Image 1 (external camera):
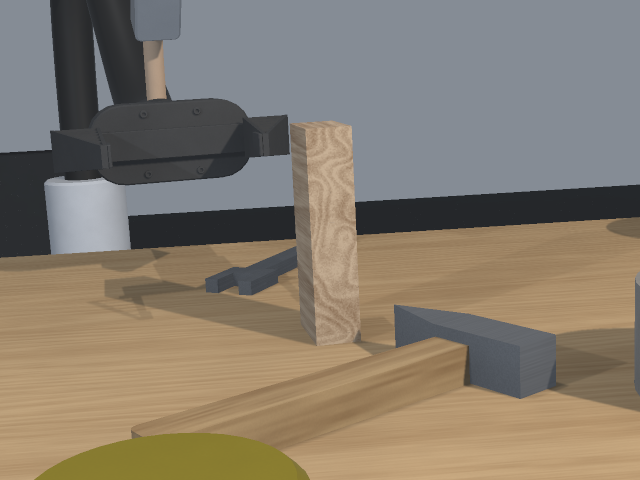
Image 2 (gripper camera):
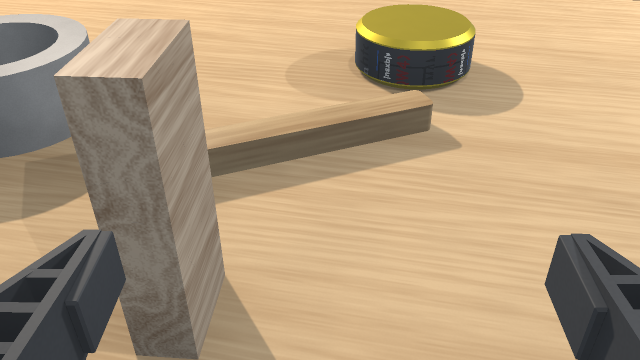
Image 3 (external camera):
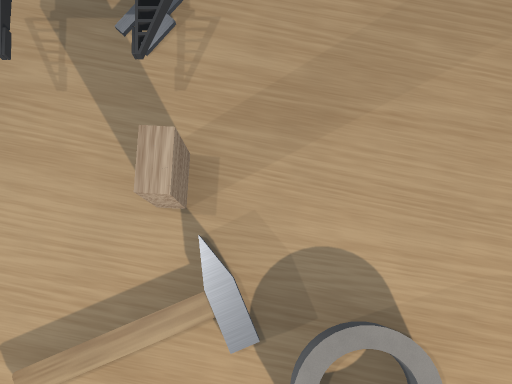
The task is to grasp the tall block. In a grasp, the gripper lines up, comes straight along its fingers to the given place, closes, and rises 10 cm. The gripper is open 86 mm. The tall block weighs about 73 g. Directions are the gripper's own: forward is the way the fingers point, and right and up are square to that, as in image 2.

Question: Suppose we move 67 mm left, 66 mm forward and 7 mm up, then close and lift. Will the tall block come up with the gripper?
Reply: Yes.

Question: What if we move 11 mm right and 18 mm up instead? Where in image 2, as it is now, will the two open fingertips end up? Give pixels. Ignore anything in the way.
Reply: (157, 181) and (632, 184)

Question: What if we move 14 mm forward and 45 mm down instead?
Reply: (171, 346) and (496, 351)

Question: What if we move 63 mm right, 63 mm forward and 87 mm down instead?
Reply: (387, 316) and (618, 319)
